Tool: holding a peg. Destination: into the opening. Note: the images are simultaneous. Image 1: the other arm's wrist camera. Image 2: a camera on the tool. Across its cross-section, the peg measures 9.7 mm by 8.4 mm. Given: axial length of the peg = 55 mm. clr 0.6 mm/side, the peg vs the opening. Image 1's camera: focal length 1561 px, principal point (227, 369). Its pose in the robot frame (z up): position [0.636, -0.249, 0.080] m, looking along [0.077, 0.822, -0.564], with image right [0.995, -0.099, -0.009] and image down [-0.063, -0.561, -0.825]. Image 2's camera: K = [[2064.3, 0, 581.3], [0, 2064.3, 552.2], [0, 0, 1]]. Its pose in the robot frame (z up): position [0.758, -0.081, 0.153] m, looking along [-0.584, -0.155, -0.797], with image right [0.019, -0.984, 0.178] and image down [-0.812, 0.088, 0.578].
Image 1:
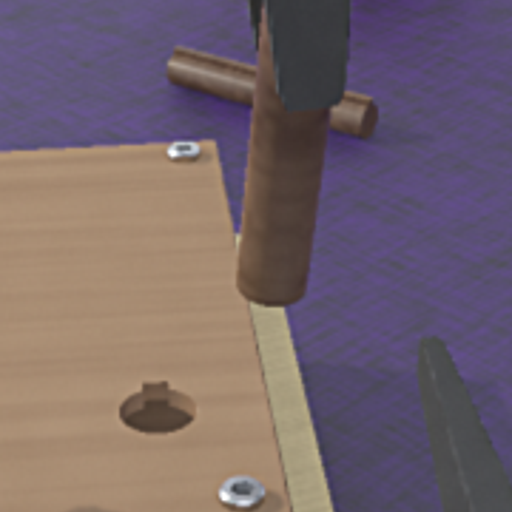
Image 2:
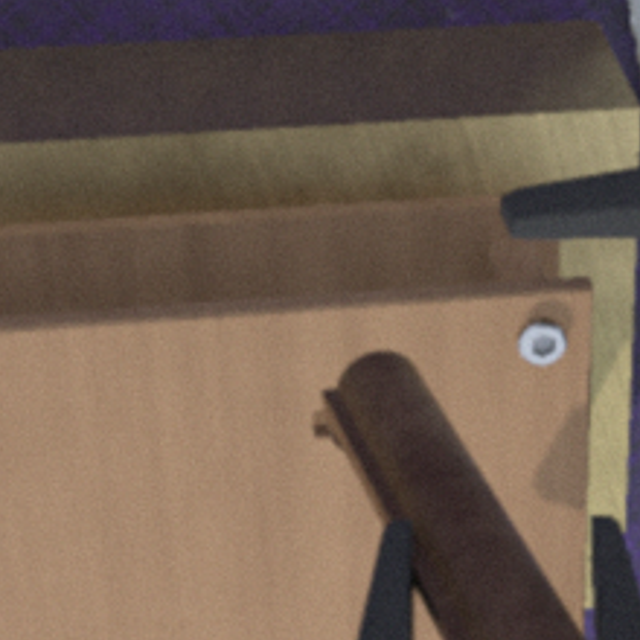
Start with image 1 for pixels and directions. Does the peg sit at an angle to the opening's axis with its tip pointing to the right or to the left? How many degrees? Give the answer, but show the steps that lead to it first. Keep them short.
Tip at (271, 284)
20 mm back along its center line: (288, 142)
If it were straight, that would be at (272, 127)
The difference has a component of 14.3 px to the right
At about 9.2 px/mm, that's 14.3 / 9.2 = 1.6 mm
Its tail end leans asin(1.6 / 20) = 5° that way, so its tip points to the left
=> 5° left
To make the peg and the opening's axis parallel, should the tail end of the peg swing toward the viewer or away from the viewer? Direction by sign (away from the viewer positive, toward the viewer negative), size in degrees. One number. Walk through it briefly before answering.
If it were straight, the peg would be seen about 59° from end-on
It's seen about 50° from end-on
Its tail end leans 59 - 50 = 9° toward the viewer, so its tip points away from the viewer
=> 9
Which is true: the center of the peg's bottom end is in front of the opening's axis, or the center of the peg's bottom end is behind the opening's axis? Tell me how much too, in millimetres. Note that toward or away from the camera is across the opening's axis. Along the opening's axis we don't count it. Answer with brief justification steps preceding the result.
Image 1: tip at (271, 284), opening at (158, 410)
Image 2: tip at (378, 390), opening at (371, 420)
Let g be the gap along the axis, d the offset away from image 1's camera, and s the offset to the right in image 1
s ≈ 13.8 mm
In image 1 it looks 14.2 mm out along the axis: 0.81 g + 0.58 d - 0.03 s = 14.2
In image 2 it looks 1.2 mm across the axis (right is positive): -0.98 d + 0.19 s = 1.2
Solving: g = 17.0 mm, d = 1.5 mm
=> 1.5 mm behind
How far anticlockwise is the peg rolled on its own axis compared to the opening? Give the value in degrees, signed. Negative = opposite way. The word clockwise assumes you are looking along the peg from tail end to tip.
1
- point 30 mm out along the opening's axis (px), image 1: (148, 191)
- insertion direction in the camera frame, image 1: [0.01, 0.83, 0.56]
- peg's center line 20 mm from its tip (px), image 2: (437, 491)
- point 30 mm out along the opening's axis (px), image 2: (402, 589)
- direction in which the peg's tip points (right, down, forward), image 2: [-0.33, -0.50, 0.80]
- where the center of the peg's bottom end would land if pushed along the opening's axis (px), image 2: (362, 304)
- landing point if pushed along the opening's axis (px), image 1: (270, 401)
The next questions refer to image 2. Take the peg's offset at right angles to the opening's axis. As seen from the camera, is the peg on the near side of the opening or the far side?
near
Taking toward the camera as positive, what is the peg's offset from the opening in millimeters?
13.8 mm
